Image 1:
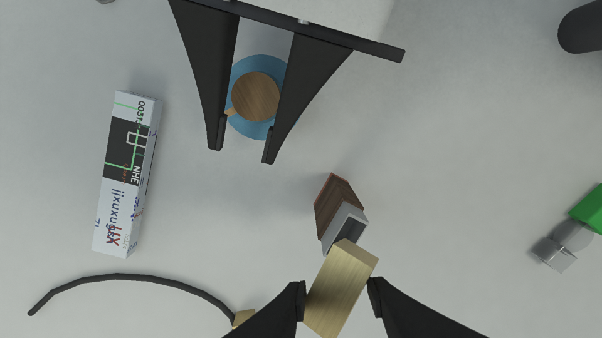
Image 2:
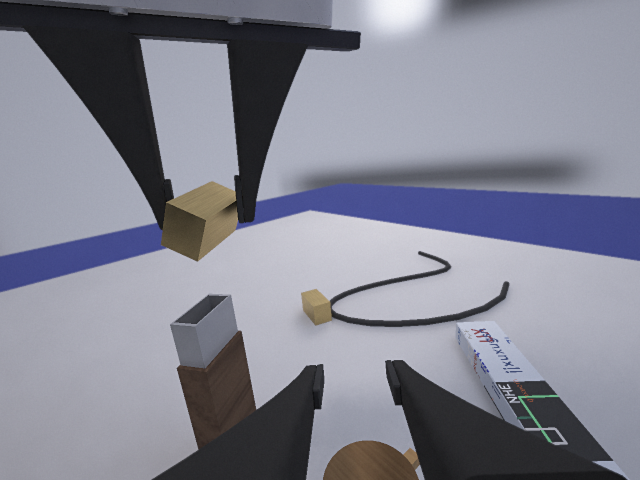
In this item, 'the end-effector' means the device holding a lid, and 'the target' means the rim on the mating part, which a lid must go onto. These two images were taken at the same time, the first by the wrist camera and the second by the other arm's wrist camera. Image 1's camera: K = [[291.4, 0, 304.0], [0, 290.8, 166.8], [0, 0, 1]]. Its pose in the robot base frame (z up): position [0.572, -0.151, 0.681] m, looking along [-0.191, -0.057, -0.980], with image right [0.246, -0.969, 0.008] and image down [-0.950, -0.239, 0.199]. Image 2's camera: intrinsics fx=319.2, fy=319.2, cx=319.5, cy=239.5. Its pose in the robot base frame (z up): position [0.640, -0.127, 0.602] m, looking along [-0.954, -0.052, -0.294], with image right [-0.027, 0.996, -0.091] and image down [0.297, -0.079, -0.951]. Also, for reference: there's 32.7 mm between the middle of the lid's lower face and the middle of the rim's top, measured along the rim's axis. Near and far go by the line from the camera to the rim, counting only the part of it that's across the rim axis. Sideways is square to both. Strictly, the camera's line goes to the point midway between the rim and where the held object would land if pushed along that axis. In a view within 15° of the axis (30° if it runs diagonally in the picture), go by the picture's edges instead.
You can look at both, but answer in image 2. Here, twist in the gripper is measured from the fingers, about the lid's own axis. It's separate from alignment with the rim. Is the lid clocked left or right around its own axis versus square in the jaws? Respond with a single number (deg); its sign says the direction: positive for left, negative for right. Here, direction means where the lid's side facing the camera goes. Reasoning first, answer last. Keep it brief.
Across its leading end, its midline runs from [184, 230] to [218, 245]
Square in the fingers, that would run from [181, 235] to [220, 239]
So it's rolled about 33° left
So: +33
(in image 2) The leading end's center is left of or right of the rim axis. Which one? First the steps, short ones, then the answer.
Leading end at [201, 237], rim at [202, 308]
Gap along the axis ≈ 32.7 mm
Pushed straight on, it lands at [215, 302]
Its miss has a component of 13.3 px right
Scale that way ≈ 2.27 px/mm
Offset = 13.3 / 2.27 = 5.9 mm
So: right
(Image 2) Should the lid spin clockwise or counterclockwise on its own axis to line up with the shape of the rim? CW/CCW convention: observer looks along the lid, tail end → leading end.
clockwise
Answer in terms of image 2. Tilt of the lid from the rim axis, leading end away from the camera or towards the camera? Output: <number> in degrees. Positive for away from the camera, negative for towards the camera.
+22
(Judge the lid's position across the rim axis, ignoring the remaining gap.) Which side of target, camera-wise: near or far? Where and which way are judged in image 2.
Far.
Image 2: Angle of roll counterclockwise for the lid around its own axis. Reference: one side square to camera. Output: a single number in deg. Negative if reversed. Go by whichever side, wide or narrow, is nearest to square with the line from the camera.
-26
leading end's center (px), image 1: [344, 280]
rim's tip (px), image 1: [346, 239]
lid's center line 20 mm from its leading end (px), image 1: [332, 293]
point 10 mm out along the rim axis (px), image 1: [349, 248]
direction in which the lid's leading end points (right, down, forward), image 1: [0.36, 0.11, 0.93]
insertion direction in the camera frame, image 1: [-0.01, -0.20, 0.98]
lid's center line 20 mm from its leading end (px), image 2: [209, 198]
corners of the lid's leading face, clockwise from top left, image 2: [160, 245], [204, 217], [235, 231], [197, 262]
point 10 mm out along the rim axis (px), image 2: [198, 288]
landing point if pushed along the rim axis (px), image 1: [336, 245]
